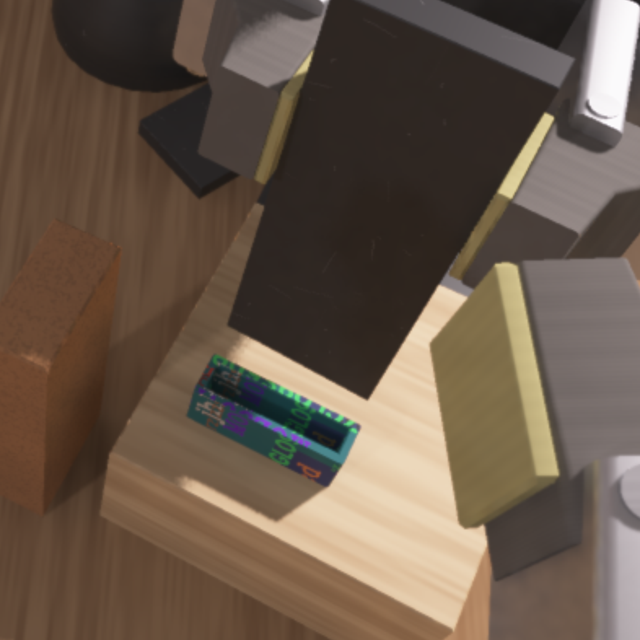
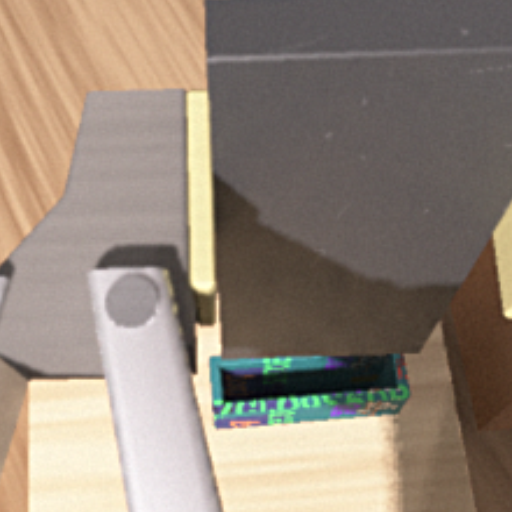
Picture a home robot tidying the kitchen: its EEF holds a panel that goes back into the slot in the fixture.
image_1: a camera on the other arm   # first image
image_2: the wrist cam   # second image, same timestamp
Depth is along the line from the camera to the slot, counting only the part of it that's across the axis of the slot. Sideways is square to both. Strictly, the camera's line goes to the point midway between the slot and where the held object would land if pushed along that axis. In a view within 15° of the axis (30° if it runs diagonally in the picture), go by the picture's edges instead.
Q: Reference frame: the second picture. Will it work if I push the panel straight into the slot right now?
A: No. Turn the panel 3.1 deg counterclockwise, as seen from its top. Then guide it straight in.
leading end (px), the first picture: [302, 352]
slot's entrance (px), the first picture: [277, 407]
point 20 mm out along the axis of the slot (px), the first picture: [296, 364]
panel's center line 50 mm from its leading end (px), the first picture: [371, 199]
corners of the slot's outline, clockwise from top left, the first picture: [218, 363], [350, 428], [338, 453], [205, 387]
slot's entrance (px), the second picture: [308, 376]
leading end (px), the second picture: [318, 337]
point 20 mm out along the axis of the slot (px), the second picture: [316, 345]
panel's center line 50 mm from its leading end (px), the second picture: [351, 211]
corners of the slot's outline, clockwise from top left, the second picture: [219, 365], [392, 351], [398, 387], [223, 402]
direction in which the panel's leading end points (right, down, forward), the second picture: [0.02, 0.45, 0.89]
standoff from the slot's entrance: 25.0 mm
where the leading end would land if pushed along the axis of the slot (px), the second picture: [308, 377]
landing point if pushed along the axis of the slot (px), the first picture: [277, 407]
